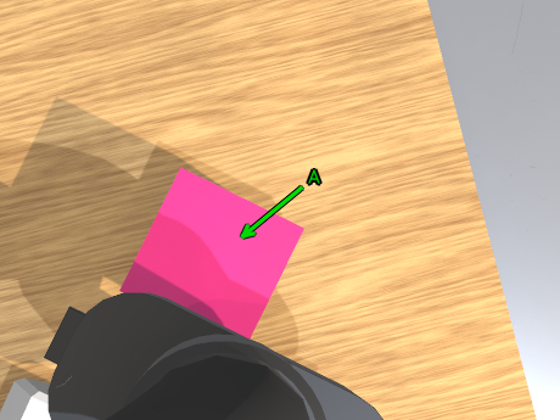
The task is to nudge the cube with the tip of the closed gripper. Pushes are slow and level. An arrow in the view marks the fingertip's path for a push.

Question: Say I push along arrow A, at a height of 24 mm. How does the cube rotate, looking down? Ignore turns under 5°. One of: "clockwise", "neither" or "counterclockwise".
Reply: neither

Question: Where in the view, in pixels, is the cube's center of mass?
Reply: (211, 261)

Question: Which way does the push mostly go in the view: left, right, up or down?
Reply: left

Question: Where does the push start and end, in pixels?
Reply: From (301, 188) to (243, 236)
